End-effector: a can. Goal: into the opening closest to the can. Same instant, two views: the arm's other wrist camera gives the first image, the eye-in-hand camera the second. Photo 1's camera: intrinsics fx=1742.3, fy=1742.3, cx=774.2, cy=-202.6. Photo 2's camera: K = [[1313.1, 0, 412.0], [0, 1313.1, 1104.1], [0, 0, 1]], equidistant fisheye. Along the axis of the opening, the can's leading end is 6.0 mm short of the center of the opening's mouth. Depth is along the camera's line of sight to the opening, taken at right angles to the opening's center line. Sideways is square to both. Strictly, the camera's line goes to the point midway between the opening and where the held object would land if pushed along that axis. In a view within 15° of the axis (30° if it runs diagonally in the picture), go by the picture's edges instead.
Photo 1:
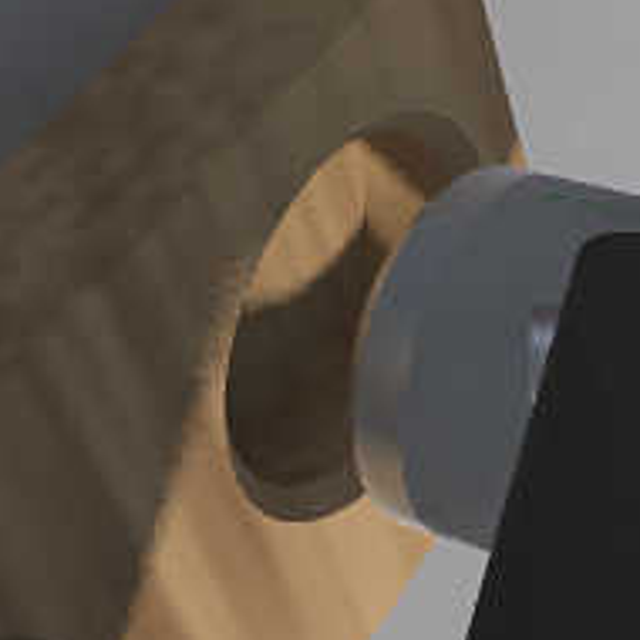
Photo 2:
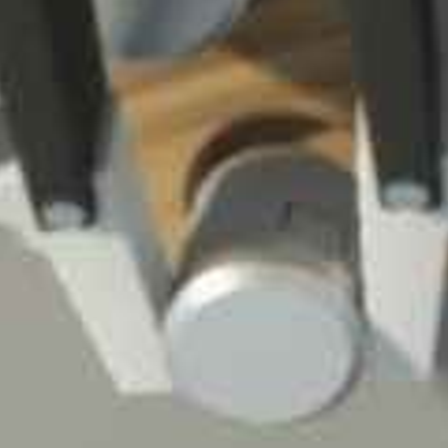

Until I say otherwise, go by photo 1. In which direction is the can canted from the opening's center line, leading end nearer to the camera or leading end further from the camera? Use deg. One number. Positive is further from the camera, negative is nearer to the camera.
-1.4
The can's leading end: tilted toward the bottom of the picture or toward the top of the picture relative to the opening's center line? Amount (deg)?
3.5 deg down
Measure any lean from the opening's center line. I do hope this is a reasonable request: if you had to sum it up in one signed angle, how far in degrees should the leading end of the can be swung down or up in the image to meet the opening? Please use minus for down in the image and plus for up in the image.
+3.5°
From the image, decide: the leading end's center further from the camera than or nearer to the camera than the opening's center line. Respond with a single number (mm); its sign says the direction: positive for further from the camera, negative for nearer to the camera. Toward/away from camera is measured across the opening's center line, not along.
+0.2
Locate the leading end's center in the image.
(437, 333)
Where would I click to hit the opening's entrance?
(370, 312)
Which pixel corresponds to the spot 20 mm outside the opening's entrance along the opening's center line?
(594, 392)
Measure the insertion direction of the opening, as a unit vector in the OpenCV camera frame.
[-0.90, -0.16, 0.41]
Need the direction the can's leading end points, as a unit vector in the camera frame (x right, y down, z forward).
[-0.92, -0.12, 0.37]
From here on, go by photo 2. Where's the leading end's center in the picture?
(283, 215)
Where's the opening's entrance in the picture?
(287, 198)
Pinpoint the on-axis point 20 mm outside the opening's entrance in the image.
(273, 254)
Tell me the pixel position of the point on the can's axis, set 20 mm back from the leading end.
(273, 282)
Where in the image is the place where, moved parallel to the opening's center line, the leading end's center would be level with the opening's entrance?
(287, 199)
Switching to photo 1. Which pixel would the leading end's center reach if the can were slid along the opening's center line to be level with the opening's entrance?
(372, 310)
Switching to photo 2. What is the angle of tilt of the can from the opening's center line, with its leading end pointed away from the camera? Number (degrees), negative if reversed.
-2.8
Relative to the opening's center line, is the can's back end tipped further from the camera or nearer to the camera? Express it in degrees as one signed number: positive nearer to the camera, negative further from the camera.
-2.8
